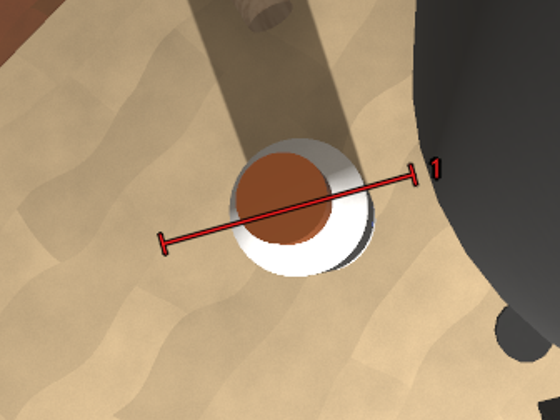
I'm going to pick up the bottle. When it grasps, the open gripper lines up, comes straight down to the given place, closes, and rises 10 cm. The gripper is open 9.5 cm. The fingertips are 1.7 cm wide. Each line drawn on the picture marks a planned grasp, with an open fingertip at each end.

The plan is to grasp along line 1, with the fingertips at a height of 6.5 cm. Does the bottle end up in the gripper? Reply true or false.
true
